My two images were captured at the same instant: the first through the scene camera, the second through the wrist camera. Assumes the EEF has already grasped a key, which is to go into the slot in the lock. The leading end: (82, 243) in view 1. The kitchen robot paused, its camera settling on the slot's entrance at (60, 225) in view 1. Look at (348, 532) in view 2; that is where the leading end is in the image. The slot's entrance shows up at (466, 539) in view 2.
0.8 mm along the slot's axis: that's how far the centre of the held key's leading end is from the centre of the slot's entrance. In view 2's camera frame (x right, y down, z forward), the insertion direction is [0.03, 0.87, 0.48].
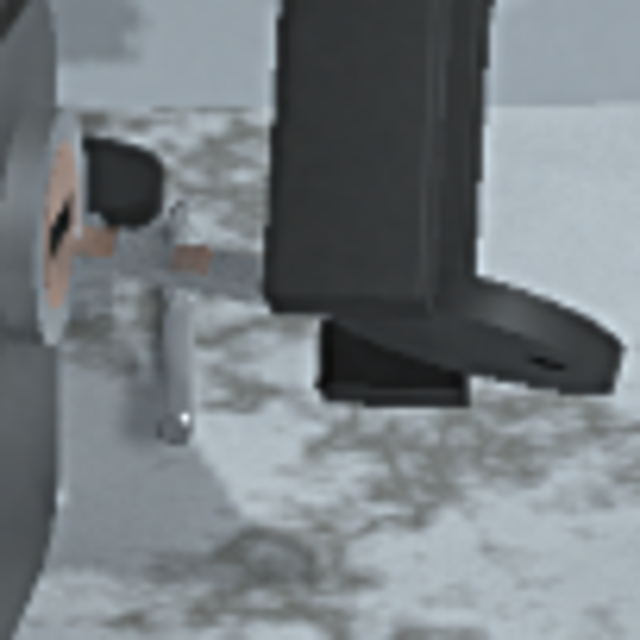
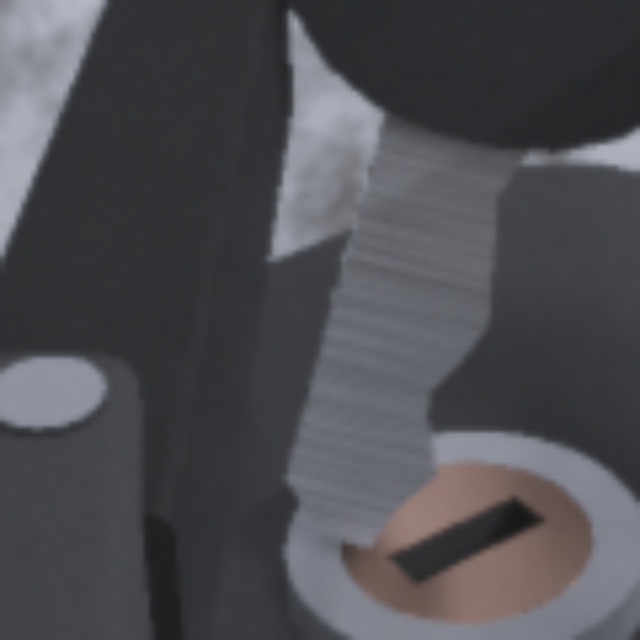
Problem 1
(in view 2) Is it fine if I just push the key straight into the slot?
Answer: Not yet. Tilt the key's back end 17° left and 11° toward the camera, pivoting on its leading end. Roll it 37° counterclockwise, as seen from its back end. Move the key 7 mm right. Then guide it straight in.
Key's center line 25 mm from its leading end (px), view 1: (329, 296)
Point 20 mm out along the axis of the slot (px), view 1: (286, 240)
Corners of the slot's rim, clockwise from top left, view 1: (71, 189), (71, 222), (49, 262), (49, 228)
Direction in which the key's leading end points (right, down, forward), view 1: [-0.90, -0.17, 0.41]
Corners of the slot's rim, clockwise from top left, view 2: (385, 557), (515, 496), (546, 522), (416, 585)
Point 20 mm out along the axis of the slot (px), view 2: (455, 247)
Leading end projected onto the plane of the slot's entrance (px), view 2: (348, 542)
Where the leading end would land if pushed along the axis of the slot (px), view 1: (73, 243)

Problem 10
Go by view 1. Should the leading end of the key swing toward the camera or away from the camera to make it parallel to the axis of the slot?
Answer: Toward

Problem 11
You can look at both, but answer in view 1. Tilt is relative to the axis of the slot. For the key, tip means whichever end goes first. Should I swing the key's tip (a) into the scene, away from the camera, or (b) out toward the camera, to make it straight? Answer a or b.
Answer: b
